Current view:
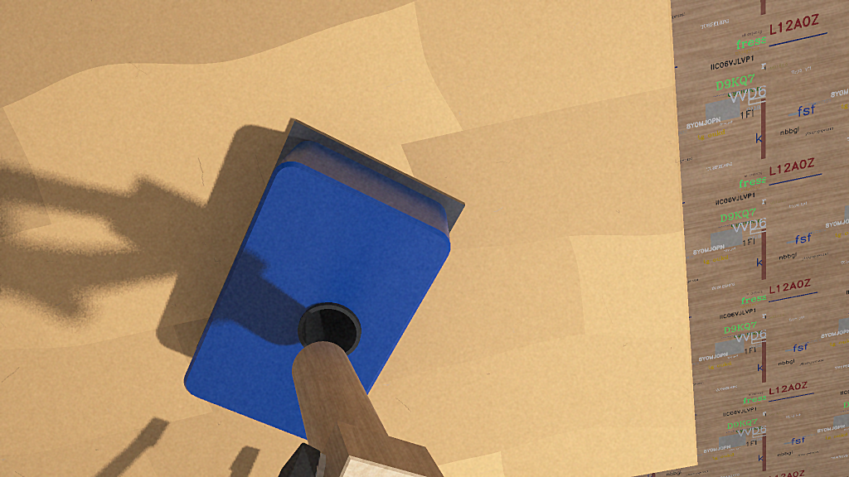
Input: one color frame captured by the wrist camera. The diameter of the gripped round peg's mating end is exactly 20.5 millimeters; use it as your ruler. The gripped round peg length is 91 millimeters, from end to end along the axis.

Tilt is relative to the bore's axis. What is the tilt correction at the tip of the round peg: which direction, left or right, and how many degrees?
Right, 13°
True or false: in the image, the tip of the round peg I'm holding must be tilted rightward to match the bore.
True
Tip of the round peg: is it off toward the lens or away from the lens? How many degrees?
Away from the lens, 17°
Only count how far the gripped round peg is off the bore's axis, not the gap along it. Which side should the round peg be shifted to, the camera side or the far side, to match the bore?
The far side, 2 mm.
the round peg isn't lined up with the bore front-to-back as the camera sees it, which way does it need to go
back, away from the camera
